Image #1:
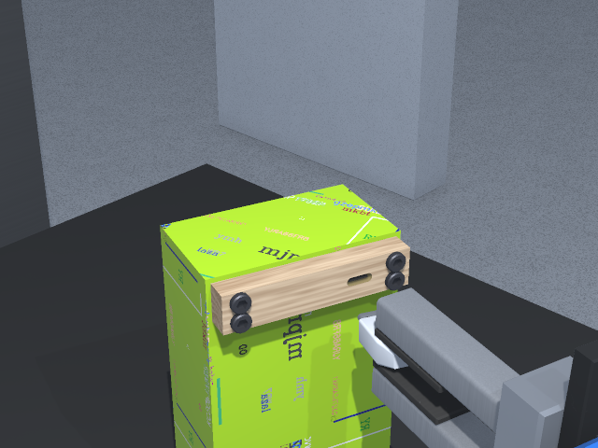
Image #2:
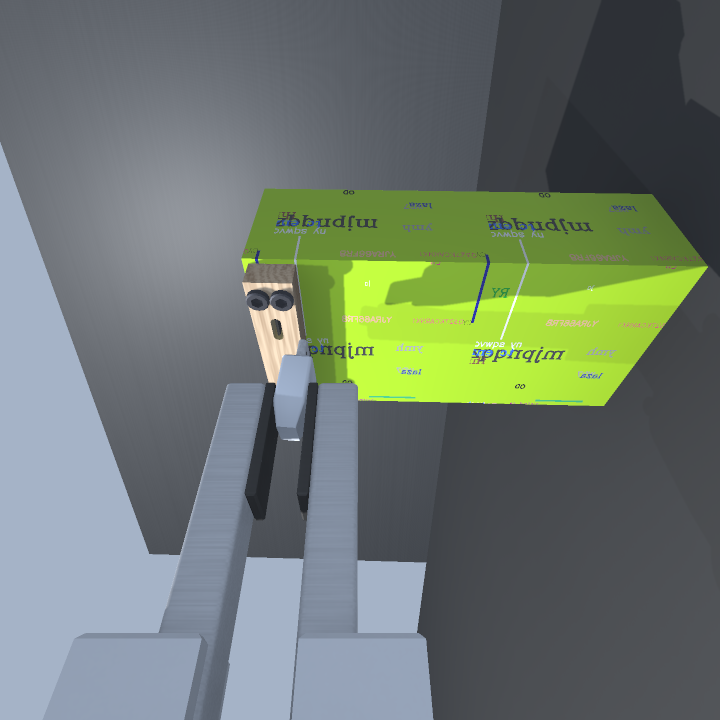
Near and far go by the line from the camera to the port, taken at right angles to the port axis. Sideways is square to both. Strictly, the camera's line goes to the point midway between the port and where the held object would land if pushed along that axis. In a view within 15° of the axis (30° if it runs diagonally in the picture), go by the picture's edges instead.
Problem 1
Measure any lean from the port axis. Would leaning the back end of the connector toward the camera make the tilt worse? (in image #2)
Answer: No
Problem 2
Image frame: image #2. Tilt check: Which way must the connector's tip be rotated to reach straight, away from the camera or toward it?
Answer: The tip must be rotated 8° away from the camera.
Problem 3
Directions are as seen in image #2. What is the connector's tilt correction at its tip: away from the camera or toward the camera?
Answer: The tip needs 8° away from the camera.
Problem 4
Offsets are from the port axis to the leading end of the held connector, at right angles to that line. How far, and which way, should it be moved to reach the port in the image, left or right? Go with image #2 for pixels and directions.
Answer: 9 mm left
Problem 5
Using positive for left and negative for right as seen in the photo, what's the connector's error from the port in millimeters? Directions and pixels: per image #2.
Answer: -9 mm
